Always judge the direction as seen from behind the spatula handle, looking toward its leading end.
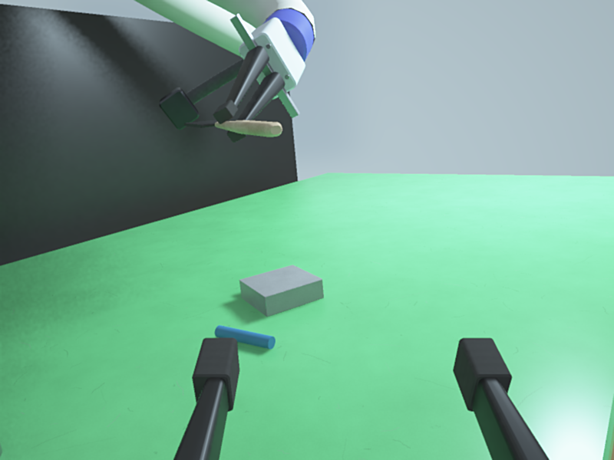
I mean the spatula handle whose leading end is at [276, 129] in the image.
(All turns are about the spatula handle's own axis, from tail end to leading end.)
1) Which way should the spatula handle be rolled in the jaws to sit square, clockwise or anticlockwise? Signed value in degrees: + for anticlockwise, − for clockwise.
-31

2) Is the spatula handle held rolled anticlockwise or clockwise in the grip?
anticlockwise

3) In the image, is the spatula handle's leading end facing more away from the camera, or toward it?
toward
